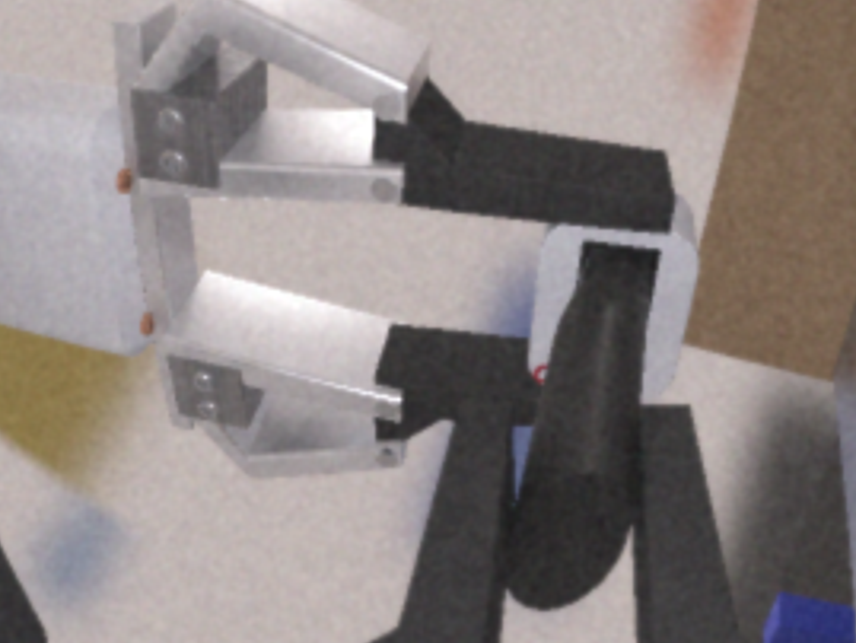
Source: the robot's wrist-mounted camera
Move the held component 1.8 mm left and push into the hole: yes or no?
No. That move goes the wrong way. Swing the held component's rear end 3° right, pivoting on its leading end. Twist it 11° counterclockwise, as seen from its rear end. Shift the held component 1.8 mm right. Then push it straight in.
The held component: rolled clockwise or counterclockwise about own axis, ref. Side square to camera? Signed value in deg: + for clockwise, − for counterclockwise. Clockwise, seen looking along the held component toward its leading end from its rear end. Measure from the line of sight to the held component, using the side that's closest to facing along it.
11
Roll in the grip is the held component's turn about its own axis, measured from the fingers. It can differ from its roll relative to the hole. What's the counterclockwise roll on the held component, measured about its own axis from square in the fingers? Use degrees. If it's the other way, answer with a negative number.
-16
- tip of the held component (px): (603, 297)
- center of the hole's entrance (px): (613, 297)
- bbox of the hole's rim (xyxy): [568, 239, 662, 350]
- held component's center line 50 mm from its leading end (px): (571, 501)
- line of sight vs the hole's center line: 35°
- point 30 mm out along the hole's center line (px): (608, 405)
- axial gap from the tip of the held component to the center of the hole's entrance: 0.6 mm
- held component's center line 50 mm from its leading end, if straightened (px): (589, 501)
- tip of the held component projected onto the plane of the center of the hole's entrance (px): (603, 295)
